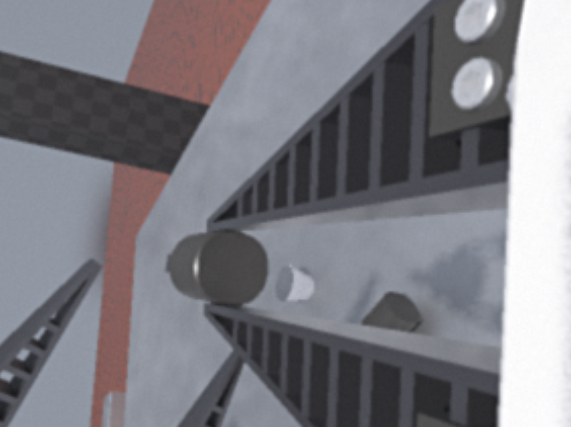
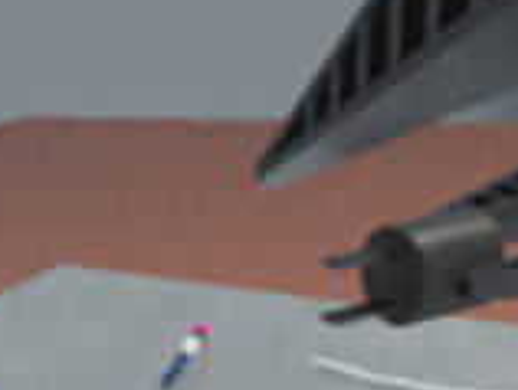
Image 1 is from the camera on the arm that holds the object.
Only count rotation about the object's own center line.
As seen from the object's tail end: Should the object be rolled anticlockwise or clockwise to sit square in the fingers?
anticlockwise
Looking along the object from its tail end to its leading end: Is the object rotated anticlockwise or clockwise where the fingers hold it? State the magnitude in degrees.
8° clockwise
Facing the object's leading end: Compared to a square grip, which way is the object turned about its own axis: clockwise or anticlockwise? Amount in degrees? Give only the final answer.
8° anticlockwise
